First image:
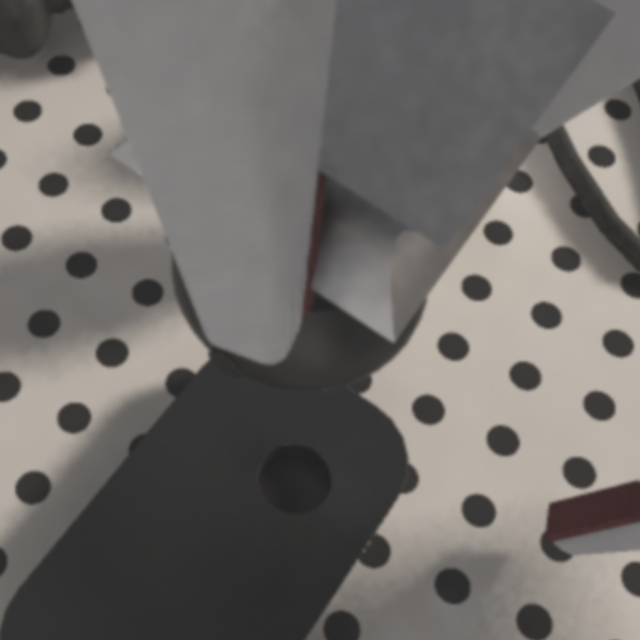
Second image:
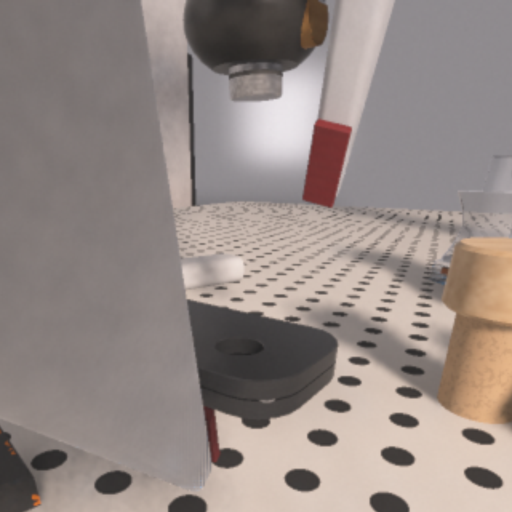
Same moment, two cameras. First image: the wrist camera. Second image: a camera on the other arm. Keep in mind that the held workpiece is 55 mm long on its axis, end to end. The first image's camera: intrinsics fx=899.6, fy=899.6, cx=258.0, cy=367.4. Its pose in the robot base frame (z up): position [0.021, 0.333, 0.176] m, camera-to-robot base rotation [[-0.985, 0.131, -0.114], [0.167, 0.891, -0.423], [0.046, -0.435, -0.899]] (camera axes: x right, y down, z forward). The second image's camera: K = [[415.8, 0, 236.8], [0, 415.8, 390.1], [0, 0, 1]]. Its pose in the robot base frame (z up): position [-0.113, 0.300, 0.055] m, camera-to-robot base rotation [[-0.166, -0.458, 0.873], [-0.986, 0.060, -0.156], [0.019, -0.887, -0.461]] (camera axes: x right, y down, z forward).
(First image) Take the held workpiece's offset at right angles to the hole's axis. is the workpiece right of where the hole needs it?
no
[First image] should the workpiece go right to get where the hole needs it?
yes
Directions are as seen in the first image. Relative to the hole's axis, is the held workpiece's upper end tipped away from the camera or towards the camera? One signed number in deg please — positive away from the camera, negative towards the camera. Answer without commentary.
-3
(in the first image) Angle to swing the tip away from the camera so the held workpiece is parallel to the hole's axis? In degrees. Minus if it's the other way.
-3
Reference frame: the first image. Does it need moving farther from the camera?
No.
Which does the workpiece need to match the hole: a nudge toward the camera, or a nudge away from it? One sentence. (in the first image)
It needs a nudge toward the camera.
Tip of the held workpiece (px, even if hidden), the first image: x=288, y=316
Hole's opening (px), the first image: x=294, y=478
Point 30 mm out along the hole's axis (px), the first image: x=309, y=418
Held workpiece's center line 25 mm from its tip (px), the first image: x=312, y=218
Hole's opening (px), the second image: x=239, y=345
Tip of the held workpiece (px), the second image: x=255, y=98
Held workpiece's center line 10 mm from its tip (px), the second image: x=254, y=43
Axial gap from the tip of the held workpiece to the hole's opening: 59.5 mm
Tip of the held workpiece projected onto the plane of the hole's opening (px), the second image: x=248, y=338
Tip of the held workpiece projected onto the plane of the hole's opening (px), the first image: x=264, y=465
